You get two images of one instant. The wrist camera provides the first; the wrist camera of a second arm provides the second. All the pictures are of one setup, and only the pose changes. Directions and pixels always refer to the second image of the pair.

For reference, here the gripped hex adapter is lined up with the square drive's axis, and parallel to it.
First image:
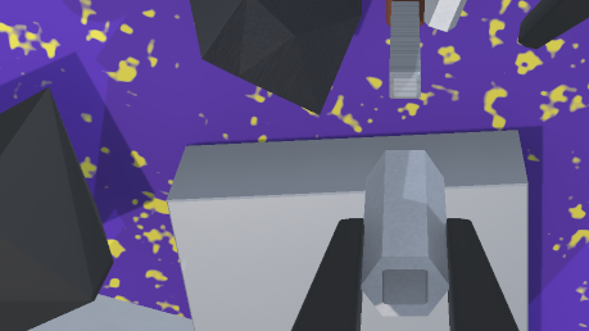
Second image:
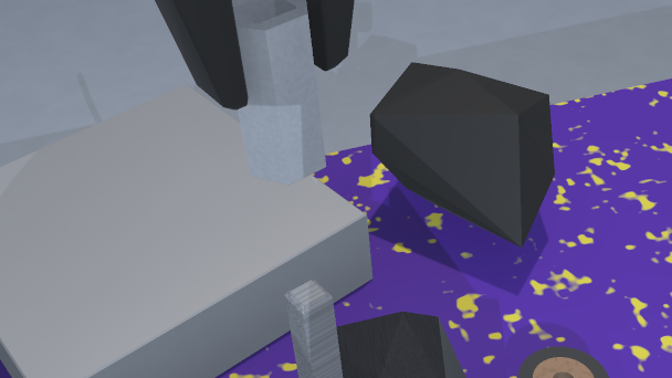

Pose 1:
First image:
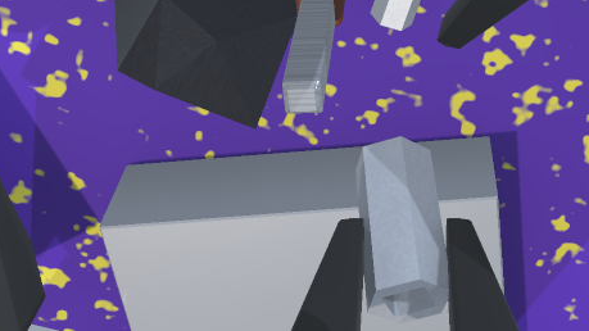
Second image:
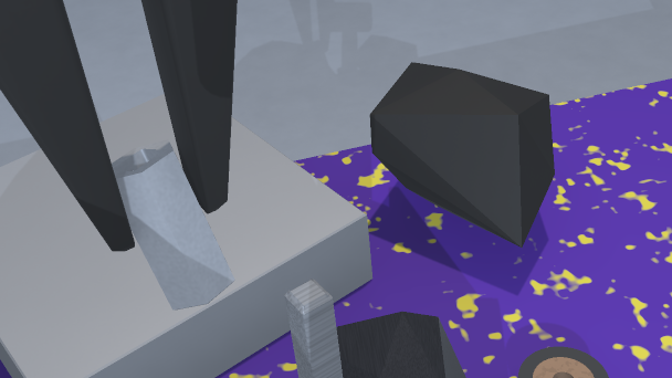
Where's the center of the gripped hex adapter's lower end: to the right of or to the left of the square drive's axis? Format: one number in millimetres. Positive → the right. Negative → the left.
-17.8

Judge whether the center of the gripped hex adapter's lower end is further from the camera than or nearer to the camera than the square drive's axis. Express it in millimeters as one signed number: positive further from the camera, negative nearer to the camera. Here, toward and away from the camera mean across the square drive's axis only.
4.6
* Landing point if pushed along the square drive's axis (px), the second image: (203, 296)
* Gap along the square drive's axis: 2.0 mm

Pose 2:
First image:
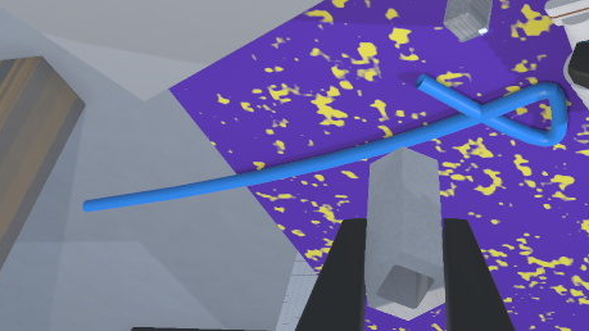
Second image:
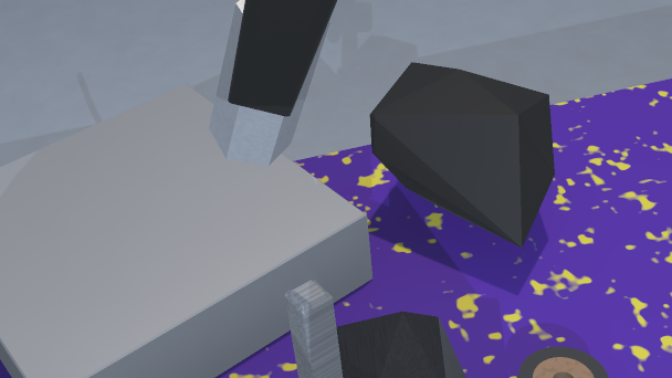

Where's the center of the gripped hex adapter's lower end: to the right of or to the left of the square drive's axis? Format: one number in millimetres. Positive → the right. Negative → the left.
-5.2

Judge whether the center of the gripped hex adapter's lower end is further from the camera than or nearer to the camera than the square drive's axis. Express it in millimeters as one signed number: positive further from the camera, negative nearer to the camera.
7.8
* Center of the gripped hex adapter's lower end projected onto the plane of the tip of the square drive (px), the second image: (273, 267)
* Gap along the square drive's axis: 28.7 mm

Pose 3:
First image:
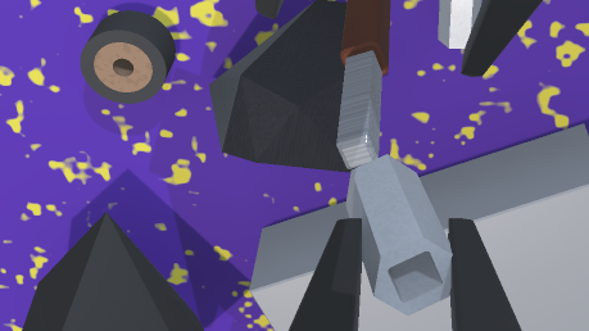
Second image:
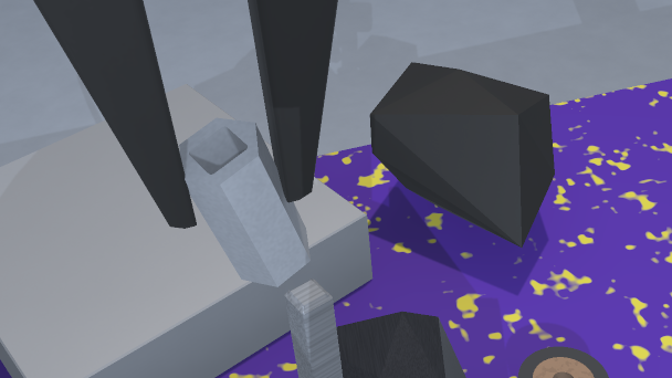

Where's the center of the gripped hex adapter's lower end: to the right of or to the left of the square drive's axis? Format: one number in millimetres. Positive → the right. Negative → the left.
-4.4

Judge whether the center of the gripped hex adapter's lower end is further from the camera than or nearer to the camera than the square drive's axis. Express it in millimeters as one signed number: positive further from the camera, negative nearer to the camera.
-2.7
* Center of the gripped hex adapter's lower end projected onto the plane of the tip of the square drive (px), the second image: (284, 307)
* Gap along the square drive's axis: 12.2 mm

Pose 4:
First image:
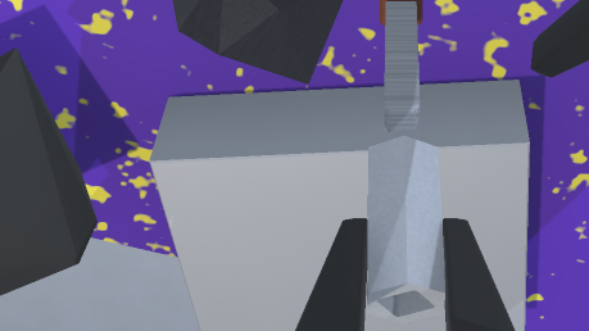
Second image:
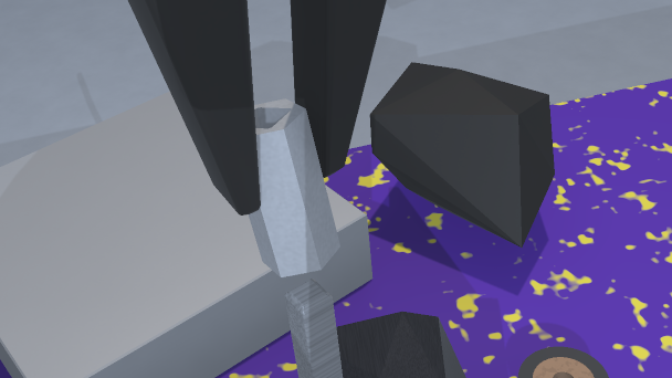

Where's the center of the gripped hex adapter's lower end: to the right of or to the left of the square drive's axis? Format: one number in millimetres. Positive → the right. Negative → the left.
-0.1

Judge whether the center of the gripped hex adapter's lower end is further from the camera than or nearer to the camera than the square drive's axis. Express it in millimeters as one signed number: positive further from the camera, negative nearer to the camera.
0.1
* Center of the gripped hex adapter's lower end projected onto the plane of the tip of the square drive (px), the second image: (307, 292)
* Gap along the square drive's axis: 8.5 mm
